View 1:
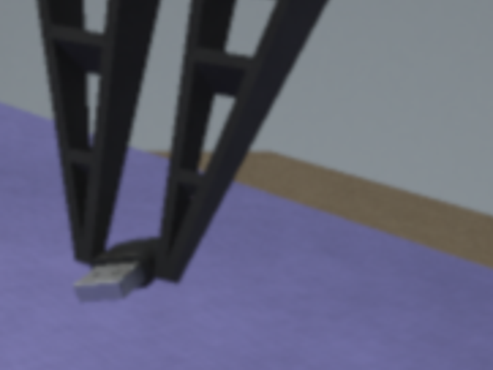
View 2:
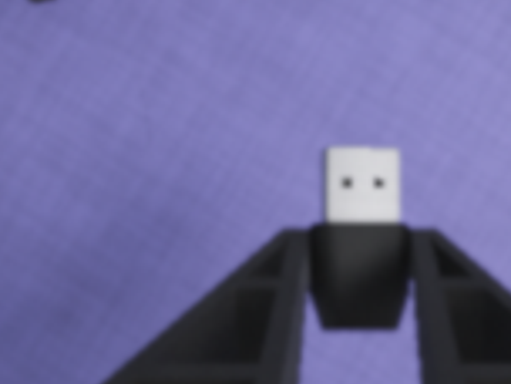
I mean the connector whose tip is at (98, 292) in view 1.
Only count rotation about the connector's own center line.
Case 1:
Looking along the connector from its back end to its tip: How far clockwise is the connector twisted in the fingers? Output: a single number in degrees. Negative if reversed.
+16
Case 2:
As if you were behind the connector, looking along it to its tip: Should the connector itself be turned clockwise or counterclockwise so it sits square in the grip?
counterclockwise
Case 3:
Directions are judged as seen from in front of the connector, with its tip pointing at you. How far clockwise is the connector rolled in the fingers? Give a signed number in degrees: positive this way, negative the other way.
-16
